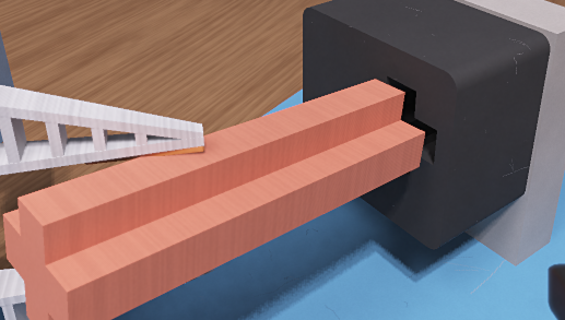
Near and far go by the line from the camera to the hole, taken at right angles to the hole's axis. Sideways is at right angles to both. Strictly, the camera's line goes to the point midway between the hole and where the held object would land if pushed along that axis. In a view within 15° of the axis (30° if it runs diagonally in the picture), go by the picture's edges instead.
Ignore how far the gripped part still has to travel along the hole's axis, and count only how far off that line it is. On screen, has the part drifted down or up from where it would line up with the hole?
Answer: Up
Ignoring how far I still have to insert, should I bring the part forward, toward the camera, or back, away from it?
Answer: I should bring it back.
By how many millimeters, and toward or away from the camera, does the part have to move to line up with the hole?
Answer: 2.4 mm away from the camera.
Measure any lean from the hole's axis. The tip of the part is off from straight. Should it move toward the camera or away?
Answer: toward
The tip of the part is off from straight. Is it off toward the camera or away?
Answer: away
